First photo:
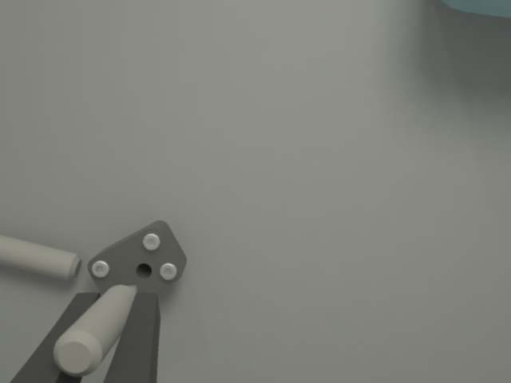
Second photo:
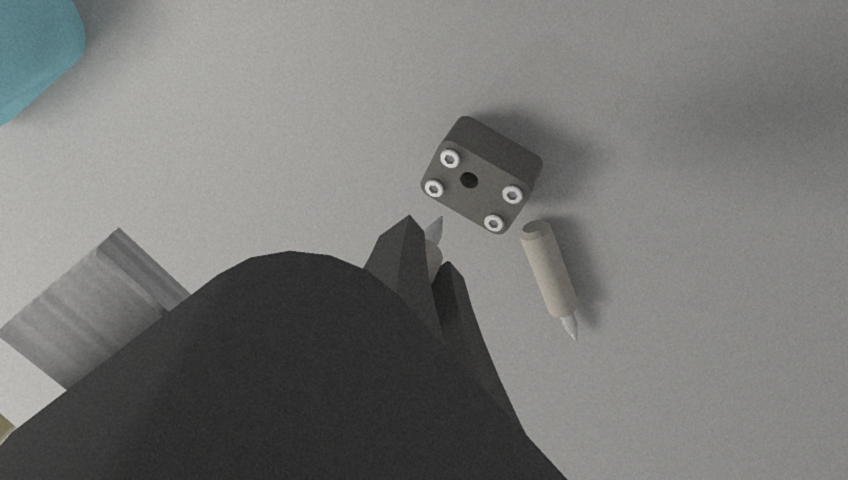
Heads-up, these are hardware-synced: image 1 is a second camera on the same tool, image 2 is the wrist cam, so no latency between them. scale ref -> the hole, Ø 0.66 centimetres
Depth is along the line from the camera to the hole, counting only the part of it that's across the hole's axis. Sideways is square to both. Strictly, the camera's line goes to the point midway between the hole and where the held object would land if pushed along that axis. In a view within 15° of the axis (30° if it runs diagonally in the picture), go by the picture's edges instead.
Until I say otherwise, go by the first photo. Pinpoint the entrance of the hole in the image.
(143, 270)
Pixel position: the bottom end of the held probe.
(135, 286)
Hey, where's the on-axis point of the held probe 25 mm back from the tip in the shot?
(114, 310)
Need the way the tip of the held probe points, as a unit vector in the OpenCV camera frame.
[0.00, -0.10, 0.99]
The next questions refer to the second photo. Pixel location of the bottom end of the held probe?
(441, 217)
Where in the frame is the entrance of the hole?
(469, 180)
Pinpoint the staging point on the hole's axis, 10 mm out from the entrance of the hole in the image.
(460, 195)
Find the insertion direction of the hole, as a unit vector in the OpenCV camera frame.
[0.36, -0.58, 0.74]
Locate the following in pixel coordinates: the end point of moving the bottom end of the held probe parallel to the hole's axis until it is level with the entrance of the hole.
(464, 178)
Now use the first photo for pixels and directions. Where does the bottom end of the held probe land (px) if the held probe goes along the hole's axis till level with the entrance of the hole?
(147, 268)
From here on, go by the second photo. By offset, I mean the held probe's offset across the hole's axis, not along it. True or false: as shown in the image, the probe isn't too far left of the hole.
False
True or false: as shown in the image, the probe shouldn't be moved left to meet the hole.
True
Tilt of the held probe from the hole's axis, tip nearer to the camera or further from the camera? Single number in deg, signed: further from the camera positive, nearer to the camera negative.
-1
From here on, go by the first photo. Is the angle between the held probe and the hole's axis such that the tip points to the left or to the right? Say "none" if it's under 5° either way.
none
